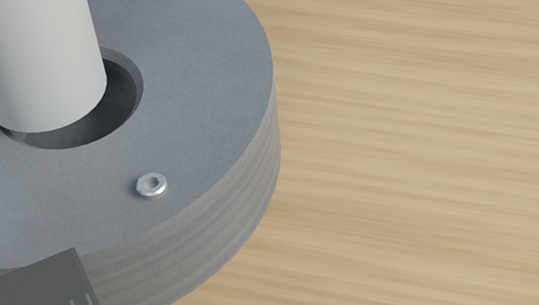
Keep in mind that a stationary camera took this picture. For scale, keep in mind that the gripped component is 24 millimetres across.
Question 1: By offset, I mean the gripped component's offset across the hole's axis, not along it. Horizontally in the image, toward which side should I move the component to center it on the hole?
The right.

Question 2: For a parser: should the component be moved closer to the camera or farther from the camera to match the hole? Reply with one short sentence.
It should be moved closer to the camera.
